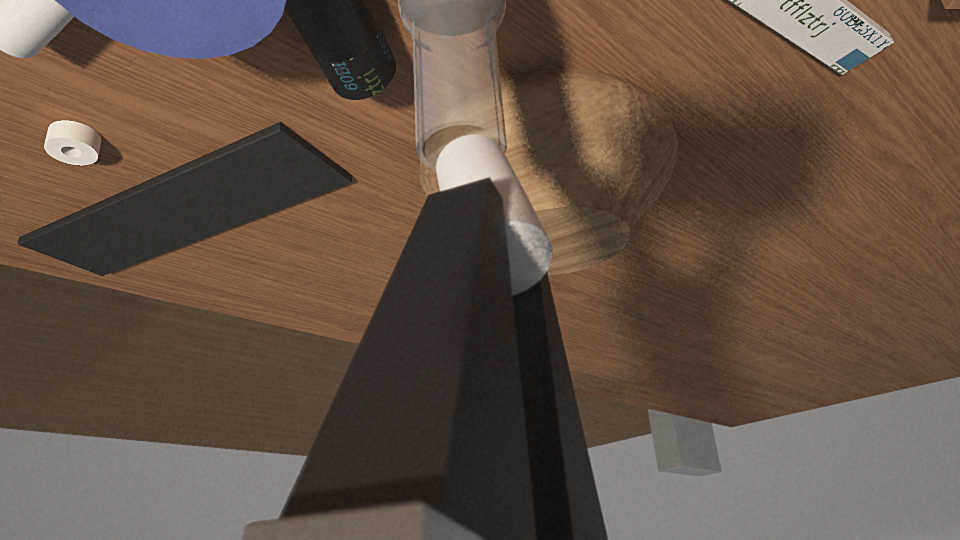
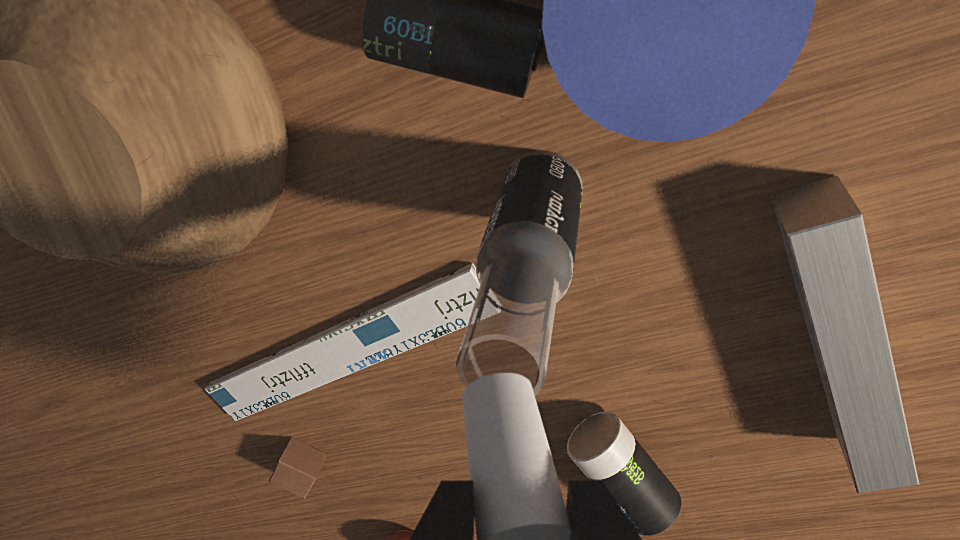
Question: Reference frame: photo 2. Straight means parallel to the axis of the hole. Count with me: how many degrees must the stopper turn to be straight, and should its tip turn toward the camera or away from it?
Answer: 14 degrees, away from the camera.
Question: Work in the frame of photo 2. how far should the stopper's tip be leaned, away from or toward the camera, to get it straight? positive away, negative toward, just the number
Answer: +14°
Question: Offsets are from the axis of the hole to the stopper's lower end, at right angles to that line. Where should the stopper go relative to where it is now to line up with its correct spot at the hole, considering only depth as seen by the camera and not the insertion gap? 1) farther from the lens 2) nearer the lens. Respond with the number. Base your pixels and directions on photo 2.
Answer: 2
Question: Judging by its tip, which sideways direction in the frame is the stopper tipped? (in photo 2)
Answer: Left
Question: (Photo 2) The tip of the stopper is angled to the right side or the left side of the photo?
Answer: It is angled to the left side.
